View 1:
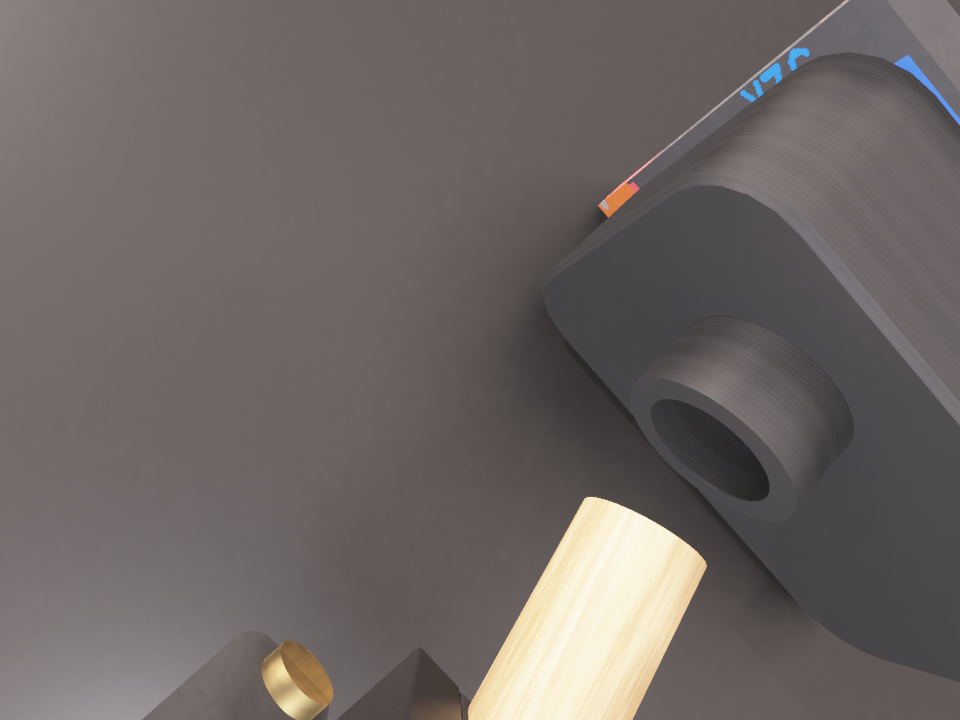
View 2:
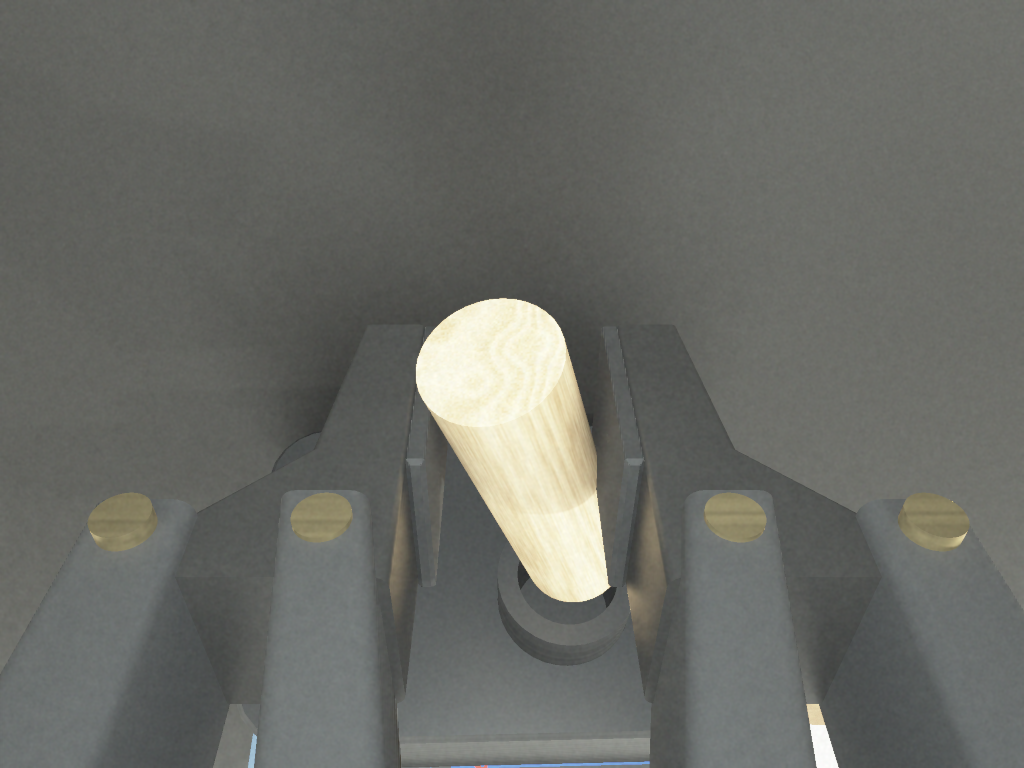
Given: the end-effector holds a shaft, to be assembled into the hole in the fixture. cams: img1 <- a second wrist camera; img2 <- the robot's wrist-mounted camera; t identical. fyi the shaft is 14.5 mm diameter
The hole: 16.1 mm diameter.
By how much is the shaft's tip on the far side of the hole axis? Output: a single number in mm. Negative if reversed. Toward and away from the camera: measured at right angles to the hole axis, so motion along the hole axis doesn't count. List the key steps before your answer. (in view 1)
View 1: tip at (643, 533), hole at (707, 450)
View 2: tip at (574, 553), hole at (567, 574)
Let g be the gap along the axis, d the offset away from view 1's camera, and s the offset to the right in view 1
s ≈ 0.7 mm
In view 1 it looks 11.2 mm out along the axis: 0.91 g + 0.41 d = 11.2
In view 2 it looks 0.4 mm across the axis (right is positive): -0.59 d - 0.81 s = 0.4
Solving: g = 13.0 mm, d = -1.6 mm
Answer: -1.6
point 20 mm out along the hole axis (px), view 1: (594, 578)
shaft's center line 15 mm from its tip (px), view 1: (576, 661)
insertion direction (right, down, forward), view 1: [0.70, -0.65, 0.30]
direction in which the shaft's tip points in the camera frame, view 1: [0.52, -0.80, 0.29]
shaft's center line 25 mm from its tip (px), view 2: (541, 478)
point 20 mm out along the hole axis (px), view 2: (577, 521)
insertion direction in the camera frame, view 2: [0.00, 0.58, 0.82]
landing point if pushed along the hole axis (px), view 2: (568, 585)
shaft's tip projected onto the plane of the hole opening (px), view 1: (715, 450)
